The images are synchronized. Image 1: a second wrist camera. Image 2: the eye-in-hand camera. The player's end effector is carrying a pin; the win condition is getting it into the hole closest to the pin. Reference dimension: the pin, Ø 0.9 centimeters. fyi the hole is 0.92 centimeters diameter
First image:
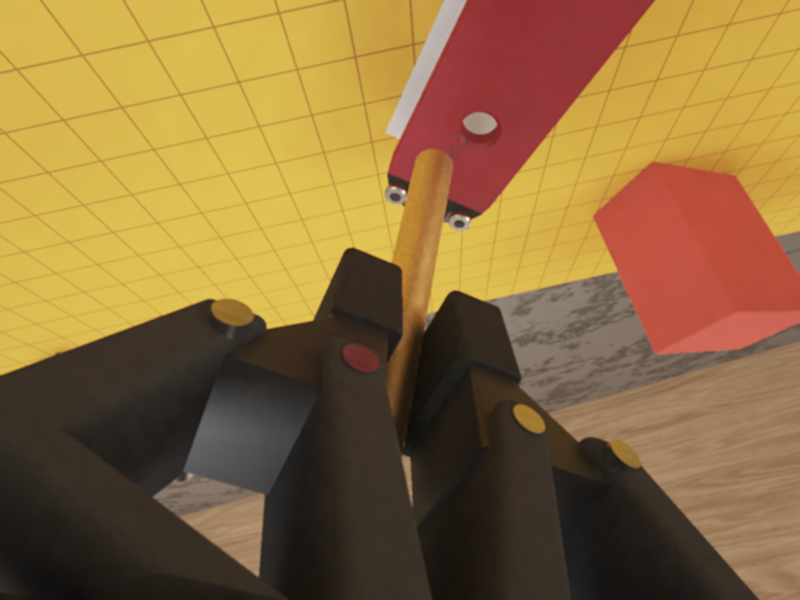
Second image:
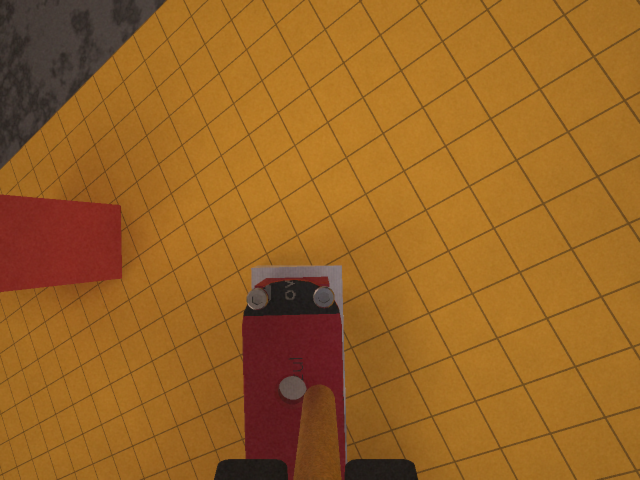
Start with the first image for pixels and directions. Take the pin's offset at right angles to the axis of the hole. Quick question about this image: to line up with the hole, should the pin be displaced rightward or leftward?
It should be displaced rightward.
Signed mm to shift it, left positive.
-9.3 mm
